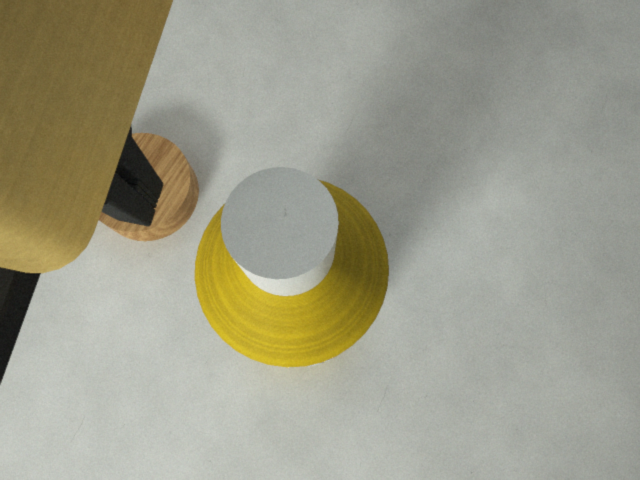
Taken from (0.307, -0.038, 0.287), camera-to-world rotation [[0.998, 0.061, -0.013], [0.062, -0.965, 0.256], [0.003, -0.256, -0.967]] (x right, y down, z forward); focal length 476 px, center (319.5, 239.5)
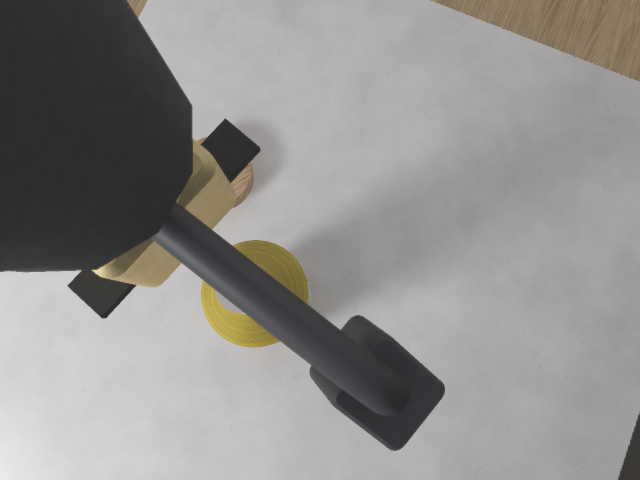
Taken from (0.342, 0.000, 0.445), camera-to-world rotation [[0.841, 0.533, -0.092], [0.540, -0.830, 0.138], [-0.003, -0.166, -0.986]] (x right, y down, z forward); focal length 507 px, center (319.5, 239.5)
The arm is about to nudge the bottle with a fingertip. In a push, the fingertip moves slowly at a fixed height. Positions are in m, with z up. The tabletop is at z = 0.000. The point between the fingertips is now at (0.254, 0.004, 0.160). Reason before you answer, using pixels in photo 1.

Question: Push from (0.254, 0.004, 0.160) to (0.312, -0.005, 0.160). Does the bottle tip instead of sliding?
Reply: Center of mass: (298, 290)
Path: (140, 200) to (345, 241)
The push is 0.160 m up, and the edge of the base is 0.034 m past the center of mass.
Tipping takes table friction over about 0.2, and most tables have more.
Answer: Yes.
